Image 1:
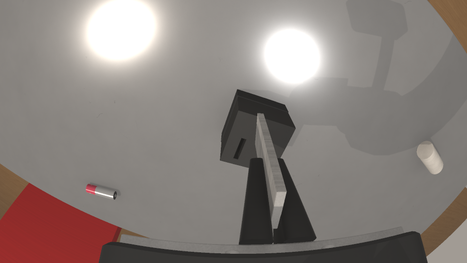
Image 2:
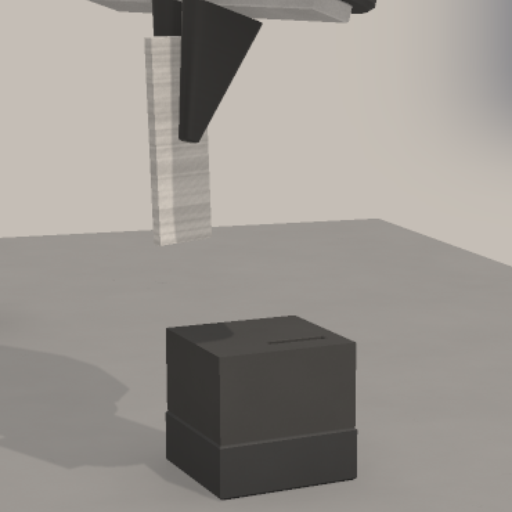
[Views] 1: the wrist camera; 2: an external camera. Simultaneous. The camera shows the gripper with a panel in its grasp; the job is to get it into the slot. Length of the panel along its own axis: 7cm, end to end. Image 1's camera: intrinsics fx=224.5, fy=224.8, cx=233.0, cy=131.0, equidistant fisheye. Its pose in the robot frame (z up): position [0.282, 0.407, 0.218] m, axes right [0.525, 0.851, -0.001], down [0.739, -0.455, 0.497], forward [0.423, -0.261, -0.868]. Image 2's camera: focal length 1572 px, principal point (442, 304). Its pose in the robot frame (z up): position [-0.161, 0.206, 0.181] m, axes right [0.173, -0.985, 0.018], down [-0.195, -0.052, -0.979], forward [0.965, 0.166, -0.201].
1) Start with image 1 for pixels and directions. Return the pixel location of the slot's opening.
(239, 149)

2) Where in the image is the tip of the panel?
(259, 128)

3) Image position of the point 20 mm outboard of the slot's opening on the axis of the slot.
(240, 163)

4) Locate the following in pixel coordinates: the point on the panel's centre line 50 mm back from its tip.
(270, 179)

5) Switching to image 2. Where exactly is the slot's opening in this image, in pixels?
(296, 339)

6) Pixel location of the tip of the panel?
(183, 241)

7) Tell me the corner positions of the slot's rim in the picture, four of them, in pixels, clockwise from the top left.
(265, 341), (321, 335), (327, 338), (270, 344)

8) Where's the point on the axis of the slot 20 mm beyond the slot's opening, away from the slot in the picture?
(296, 285)

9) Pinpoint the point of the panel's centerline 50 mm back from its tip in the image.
(177, 95)

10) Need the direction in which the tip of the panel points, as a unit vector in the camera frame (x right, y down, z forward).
[0.01, 0.98, 0.21]

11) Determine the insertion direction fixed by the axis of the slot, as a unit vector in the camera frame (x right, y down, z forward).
[-0.02, 0.98, 0.20]

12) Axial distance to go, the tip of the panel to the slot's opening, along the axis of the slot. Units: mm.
39.7 mm

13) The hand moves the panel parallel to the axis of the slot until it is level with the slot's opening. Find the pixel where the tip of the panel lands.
(184, 353)

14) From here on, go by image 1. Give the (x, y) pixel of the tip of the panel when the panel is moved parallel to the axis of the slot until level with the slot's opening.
(254, 104)

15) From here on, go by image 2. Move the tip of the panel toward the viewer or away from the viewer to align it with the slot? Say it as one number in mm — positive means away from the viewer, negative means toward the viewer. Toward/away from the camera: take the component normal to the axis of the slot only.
20.0

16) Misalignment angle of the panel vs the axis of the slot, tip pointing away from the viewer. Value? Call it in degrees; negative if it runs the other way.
1

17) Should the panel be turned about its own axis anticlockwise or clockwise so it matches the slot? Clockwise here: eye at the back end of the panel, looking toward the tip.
clockwise

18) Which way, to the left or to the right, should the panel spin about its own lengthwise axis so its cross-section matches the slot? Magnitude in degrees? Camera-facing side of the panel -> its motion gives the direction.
left, 17 deg

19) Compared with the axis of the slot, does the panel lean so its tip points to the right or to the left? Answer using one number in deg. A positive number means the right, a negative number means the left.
1
